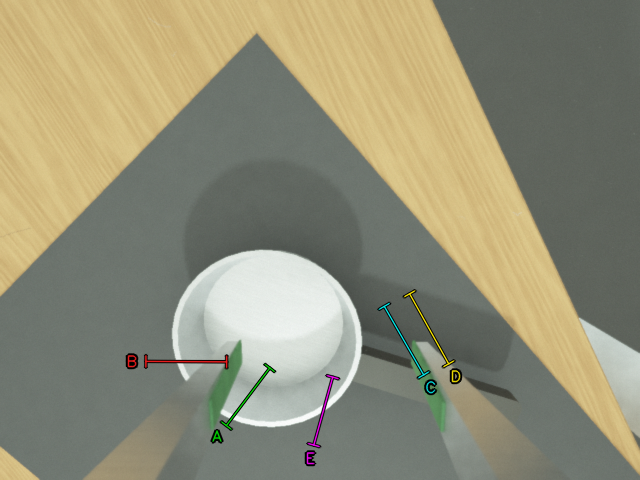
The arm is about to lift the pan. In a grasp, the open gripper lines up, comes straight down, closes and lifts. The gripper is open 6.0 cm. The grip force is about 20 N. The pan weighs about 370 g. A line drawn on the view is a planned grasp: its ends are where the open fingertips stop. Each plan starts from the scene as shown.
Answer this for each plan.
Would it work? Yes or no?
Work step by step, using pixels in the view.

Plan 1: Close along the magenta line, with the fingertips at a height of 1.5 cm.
Open fingertips: [313, 445] and [332, 377]
Way in: a finger hits the pan at [339, 394].
Answer: No

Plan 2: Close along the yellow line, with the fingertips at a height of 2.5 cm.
Open fingertips: [409, 293] and [448, 363]
Way in: clear.
Between the pads: nothing. They close 0.8 cm to the side of it.
Answer: No
